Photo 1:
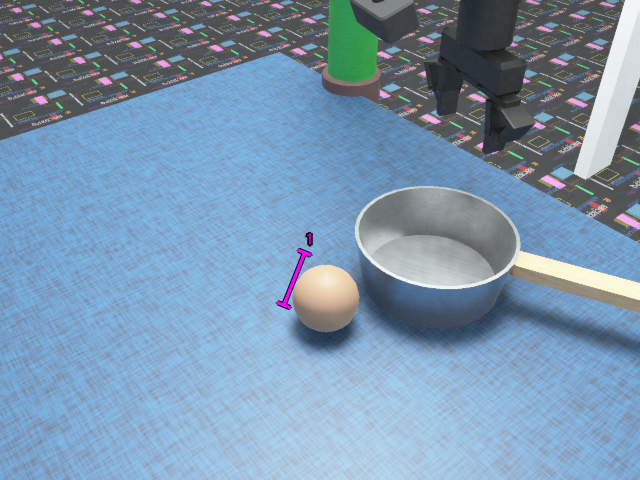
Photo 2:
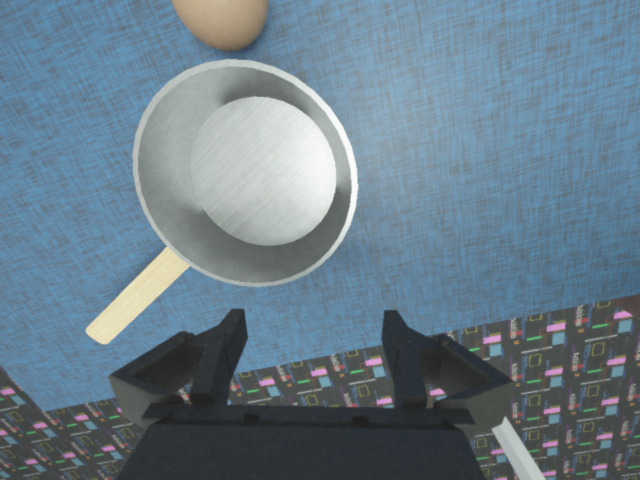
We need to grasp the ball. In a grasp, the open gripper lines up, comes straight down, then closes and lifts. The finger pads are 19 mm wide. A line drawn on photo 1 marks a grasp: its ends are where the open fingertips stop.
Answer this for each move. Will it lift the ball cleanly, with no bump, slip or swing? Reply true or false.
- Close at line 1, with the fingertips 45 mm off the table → false
